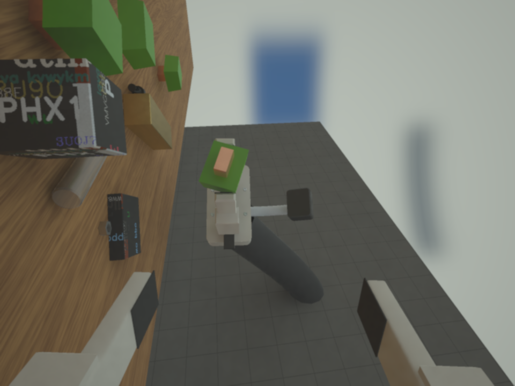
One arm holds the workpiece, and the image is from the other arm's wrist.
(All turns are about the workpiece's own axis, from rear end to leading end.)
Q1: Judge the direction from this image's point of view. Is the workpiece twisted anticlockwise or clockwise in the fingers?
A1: clockwise
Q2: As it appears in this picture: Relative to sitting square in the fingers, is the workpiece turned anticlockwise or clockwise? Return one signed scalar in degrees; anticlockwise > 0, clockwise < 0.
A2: -18
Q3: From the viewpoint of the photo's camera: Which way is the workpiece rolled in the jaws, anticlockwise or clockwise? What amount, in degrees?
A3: clockwise, 18 degrees
